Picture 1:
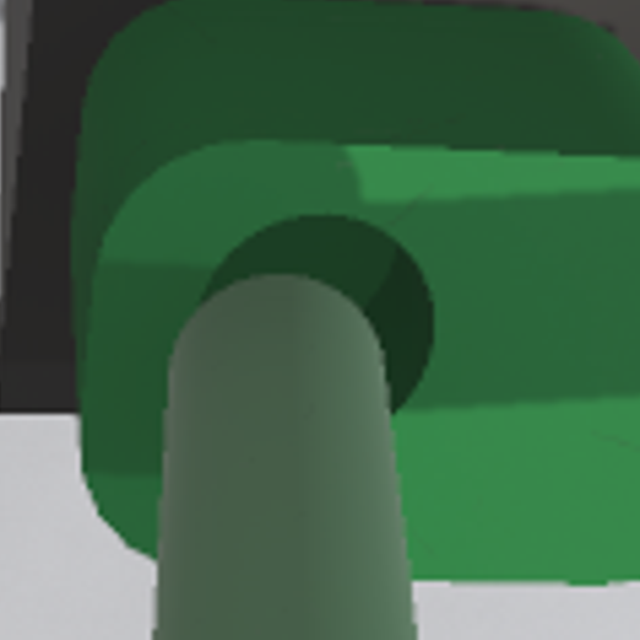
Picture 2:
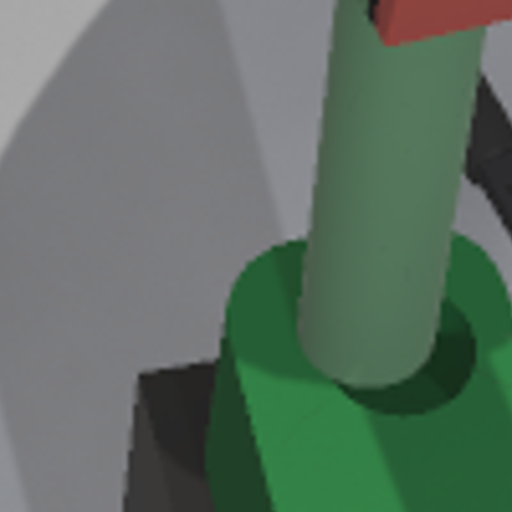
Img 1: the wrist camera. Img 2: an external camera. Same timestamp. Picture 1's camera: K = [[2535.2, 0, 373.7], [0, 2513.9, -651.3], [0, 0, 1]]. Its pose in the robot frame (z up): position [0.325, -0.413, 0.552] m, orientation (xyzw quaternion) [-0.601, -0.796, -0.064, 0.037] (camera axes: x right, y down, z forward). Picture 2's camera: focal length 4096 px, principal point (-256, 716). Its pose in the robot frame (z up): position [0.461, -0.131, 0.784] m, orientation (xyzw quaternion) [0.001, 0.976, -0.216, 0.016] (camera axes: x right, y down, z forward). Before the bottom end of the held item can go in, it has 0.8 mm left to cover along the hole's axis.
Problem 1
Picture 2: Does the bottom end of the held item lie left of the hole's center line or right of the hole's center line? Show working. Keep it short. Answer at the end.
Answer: Tip at (366, 330), hole at (399, 348)
Gap along the axis ≈ 0.8 mm
Pushed straight in, it lands at (365, 334)
Its miss has a component of 35.7 px left
Scale that way ≈ 8.72 px/mm
Offset = 35.7 / 8.72 = 4.1 mm
So: Left
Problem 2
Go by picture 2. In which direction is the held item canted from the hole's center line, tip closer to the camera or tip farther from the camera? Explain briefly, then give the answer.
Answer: If it were straight, the held item would be seen about 31° from end-on
It's seen about 35° from end-on
Its back end leans 35 - 31 = 4° farther from the camera, so its tip points closer to the camera
So: Closer
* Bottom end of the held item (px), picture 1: (276, 378)
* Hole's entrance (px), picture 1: (315, 331)
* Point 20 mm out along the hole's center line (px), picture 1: (349, 464)
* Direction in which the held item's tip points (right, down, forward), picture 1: [-0.05, -0.05, 1.00]
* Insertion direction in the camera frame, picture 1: [-0.14, -0.06, 0.99]
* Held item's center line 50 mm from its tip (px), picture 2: (404, 56)
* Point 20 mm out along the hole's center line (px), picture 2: (419, 258)
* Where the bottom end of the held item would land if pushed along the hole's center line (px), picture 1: (275, 373)
